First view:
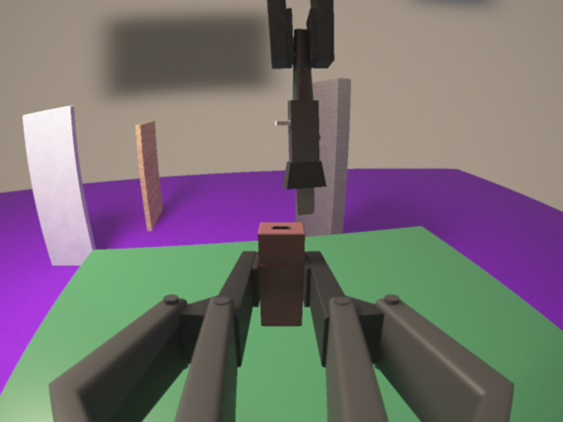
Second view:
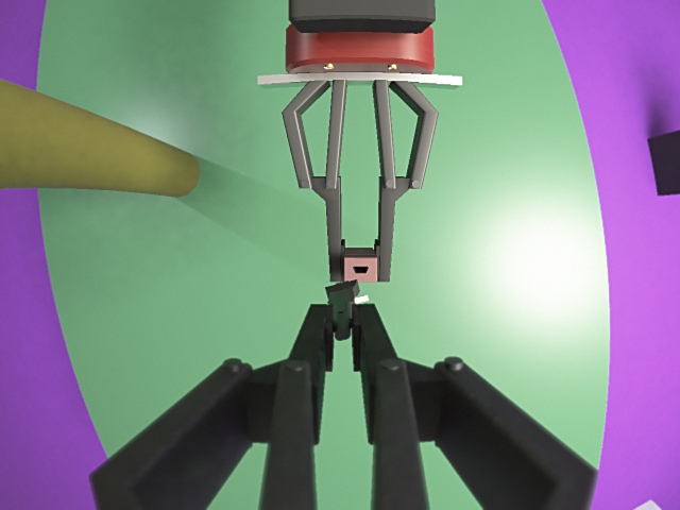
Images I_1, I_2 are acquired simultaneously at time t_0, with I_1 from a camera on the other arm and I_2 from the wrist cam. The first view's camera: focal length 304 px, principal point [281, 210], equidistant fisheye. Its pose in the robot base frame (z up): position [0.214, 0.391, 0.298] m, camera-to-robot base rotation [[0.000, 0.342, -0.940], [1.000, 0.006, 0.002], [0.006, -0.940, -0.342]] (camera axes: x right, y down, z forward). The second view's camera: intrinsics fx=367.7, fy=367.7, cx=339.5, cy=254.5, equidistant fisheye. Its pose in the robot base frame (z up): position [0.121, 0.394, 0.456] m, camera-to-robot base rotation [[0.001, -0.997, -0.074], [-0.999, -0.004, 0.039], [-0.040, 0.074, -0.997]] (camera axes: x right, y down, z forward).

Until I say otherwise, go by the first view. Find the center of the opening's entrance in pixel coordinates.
[281, 227]

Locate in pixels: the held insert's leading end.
[304, 213]

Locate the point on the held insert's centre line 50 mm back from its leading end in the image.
[302, 97]

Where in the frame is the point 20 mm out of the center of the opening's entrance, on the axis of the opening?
[281, 180]

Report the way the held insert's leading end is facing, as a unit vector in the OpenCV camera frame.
[0.03, 0.96, 0.27]

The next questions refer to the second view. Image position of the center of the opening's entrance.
[360, 270]

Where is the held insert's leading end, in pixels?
[342, 284]

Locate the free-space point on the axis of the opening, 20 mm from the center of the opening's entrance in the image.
[361, 277]

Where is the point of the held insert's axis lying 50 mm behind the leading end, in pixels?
[342, 310]

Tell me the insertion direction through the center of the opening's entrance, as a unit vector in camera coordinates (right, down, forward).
[0.03, -0.14, 0.99]

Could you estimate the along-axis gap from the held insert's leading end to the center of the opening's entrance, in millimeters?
3.8 mm

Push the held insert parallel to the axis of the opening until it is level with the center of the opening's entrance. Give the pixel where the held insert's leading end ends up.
[342, 282]

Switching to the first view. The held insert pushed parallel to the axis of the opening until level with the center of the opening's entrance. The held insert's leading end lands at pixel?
[304, 222]

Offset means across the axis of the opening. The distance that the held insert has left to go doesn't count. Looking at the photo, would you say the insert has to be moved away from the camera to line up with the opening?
No

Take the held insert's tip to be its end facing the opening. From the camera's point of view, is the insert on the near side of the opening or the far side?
The far side.

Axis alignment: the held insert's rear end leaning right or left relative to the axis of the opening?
left

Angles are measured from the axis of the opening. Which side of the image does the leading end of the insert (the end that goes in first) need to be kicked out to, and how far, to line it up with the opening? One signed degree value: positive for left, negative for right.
2°

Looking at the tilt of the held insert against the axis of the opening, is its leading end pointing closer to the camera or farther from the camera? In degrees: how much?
0°

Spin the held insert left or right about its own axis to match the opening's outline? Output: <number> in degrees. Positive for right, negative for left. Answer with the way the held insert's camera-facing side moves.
-14

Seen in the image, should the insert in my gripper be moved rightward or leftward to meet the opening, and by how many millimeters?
Leftward, 9.9 mm

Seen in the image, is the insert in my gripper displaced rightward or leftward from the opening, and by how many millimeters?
Rightward, 9.9 mm

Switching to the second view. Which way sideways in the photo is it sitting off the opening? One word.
left

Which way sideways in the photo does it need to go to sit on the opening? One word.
right

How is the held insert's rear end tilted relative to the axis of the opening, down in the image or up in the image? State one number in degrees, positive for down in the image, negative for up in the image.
0
